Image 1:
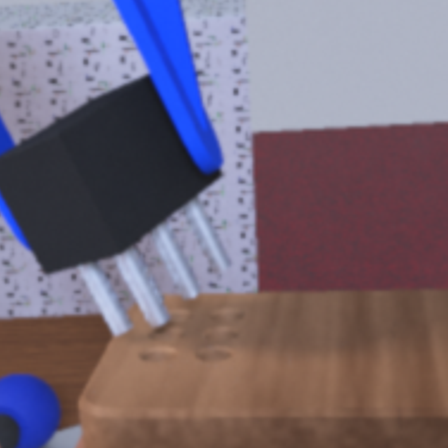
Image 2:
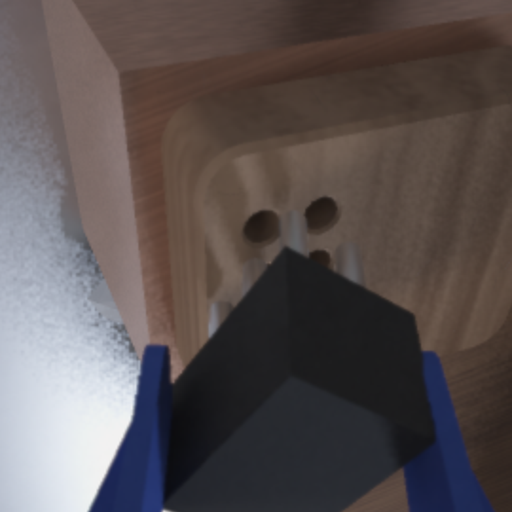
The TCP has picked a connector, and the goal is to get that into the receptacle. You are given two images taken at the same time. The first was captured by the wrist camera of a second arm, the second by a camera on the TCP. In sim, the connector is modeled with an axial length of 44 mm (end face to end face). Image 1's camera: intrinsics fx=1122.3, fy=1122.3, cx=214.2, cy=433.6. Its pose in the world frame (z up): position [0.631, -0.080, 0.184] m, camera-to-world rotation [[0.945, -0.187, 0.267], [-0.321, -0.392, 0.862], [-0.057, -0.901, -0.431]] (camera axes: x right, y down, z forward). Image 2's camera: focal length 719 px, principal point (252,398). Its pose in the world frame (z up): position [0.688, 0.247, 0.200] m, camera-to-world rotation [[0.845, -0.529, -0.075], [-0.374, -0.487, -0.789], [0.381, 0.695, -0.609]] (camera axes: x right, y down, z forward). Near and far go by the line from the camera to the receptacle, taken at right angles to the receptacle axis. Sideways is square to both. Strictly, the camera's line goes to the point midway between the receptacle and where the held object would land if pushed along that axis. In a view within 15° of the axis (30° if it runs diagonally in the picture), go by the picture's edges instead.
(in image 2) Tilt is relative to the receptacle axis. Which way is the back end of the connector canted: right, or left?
It's canted left.

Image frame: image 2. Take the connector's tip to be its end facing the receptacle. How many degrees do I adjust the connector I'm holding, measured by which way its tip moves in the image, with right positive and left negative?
-20°

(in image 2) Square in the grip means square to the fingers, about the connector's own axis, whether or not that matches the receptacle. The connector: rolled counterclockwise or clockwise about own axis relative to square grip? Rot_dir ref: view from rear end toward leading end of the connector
Clockwise

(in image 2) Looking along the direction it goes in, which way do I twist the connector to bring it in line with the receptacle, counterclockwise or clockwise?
Twist it 31° counterclockwise.

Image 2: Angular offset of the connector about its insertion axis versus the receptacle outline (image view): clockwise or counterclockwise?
clockwise

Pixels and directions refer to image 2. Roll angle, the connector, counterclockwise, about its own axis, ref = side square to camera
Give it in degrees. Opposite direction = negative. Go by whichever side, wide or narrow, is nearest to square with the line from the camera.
-36

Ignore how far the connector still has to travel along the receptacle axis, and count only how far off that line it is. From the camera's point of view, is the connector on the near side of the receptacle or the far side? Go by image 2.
The near side.

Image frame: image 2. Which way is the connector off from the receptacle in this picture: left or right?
left

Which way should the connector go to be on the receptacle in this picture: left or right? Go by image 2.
right
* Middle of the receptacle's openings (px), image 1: (194,333)
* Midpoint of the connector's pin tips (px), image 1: (173,298)
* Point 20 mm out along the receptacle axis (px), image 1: (188,245)
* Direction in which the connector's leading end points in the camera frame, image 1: [0.44, 0.82, 0.36]
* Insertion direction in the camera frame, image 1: [0.06, 0.90, 0.43]
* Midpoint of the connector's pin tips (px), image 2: (282,282)
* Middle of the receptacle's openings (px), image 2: (289,273)
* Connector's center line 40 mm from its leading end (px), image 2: (288,454)
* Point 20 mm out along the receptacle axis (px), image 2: (334,338)
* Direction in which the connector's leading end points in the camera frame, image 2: [0.01, -0.75, 0.66]
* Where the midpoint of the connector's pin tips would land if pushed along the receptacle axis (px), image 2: (268,261)
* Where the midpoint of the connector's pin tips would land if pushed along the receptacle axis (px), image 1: (176,327)
